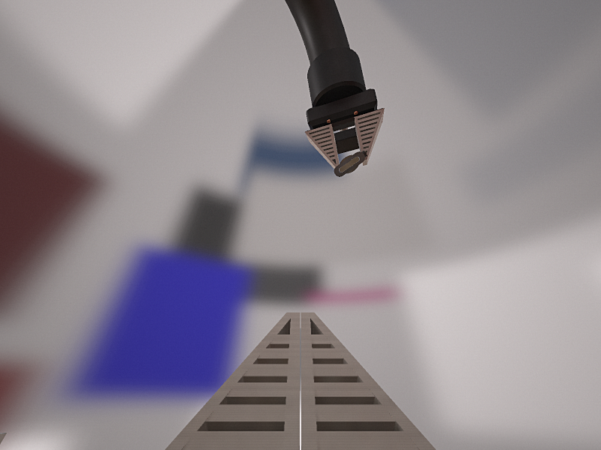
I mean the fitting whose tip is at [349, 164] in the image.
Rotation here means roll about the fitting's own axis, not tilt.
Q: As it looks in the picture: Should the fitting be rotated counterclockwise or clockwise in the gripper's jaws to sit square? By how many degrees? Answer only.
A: Clockwise, 21 deg
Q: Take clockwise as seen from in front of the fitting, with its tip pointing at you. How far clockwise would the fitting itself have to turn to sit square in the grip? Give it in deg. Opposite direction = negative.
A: 21
